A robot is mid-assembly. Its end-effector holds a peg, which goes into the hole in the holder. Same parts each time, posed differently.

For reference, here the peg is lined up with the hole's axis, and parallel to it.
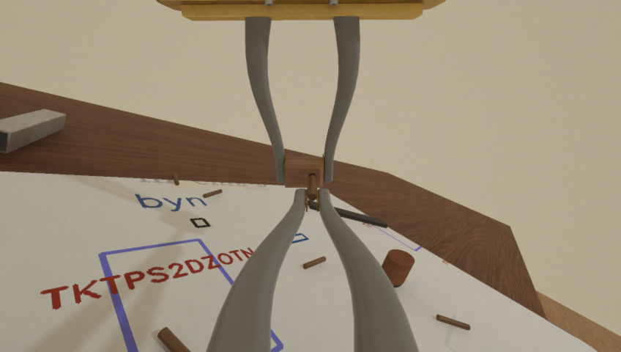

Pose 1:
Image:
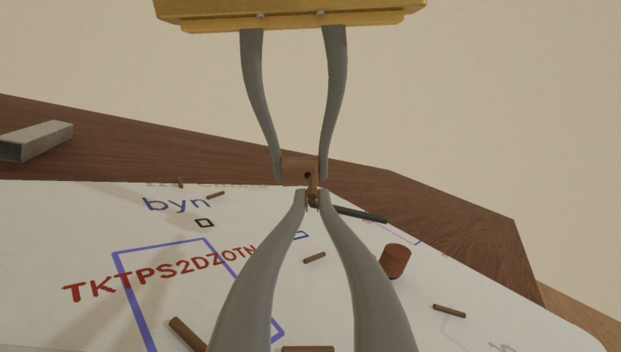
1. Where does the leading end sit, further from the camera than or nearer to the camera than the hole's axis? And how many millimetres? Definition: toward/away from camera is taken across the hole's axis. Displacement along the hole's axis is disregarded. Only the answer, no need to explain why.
2 mm nearer
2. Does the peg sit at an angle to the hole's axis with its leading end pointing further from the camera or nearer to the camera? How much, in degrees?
0°
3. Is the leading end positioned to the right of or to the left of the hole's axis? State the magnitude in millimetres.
3 mm right
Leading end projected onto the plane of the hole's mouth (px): [312, 172]

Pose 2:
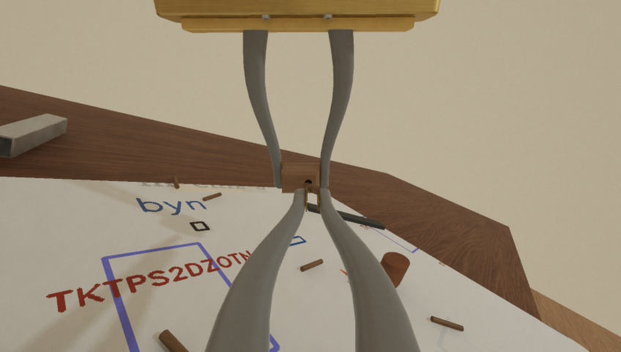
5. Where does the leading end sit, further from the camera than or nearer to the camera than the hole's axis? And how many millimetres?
0 mm
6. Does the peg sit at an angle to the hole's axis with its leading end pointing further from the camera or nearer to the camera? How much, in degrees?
18° further
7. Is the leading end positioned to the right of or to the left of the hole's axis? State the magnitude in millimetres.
1 mm left
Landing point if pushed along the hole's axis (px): [306, 183]

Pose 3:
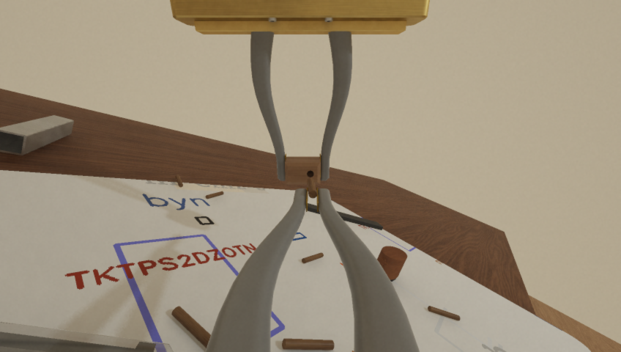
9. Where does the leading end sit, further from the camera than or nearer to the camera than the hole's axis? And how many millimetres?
0 mm
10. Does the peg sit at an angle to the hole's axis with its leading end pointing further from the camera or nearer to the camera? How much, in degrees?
5° further
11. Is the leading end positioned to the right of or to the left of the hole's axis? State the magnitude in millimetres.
0 mm
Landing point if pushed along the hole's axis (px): [310, 174]

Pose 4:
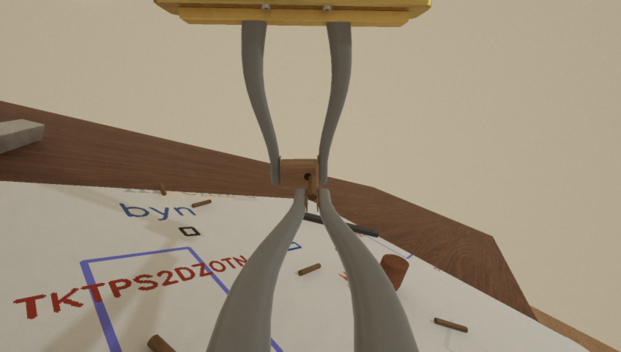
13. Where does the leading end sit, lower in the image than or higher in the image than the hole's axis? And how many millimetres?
0 mm
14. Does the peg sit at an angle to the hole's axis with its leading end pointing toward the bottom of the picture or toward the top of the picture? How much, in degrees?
4° up
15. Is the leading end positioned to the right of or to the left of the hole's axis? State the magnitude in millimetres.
3 mm right
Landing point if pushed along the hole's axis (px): [311, 177]

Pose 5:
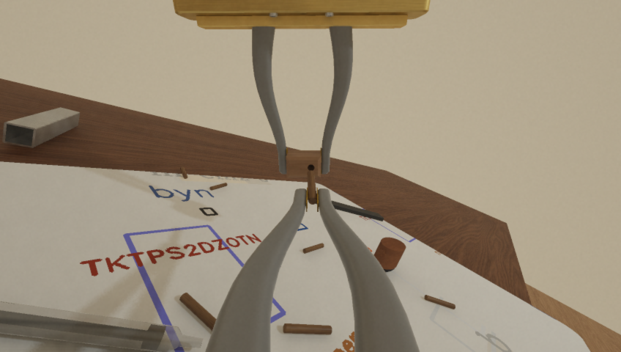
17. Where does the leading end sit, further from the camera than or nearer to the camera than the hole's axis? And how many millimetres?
3 mm nearer
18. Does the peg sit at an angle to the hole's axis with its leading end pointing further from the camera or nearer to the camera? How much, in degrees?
11° nearer
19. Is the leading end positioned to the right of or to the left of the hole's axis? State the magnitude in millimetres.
0 mm
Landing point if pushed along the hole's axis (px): [310, 163]

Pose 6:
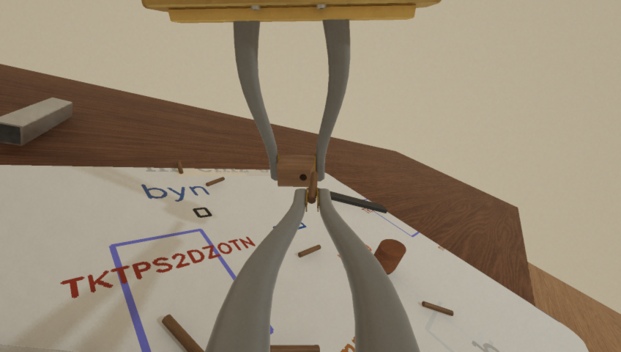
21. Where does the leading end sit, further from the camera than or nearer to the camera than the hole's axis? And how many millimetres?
7 mm nearer
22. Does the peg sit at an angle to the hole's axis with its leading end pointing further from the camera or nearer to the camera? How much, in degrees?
3° nearer
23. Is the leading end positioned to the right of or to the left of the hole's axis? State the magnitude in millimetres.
7 mm right
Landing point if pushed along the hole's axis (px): [314, 169]

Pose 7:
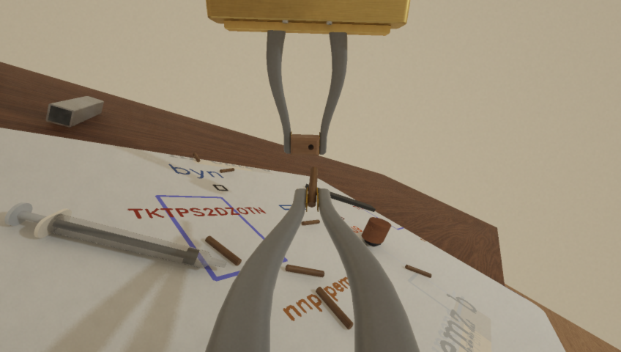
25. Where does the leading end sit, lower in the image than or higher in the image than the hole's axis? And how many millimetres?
2 mm lower
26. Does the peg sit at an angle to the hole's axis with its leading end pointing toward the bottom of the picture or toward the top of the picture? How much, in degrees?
22° up
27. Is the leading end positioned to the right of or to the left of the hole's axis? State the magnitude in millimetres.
2 mm right
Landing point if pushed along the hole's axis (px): [313, 149]
